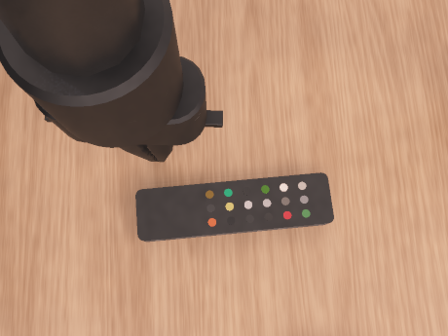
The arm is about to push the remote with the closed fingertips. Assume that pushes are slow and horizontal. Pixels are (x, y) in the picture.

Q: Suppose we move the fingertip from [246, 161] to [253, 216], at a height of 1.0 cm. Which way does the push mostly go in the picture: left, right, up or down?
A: down

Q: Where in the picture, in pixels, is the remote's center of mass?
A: [233, 207]

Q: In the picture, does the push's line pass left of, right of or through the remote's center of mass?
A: Right of it

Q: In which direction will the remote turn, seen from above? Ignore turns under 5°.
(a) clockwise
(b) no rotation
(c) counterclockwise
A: a
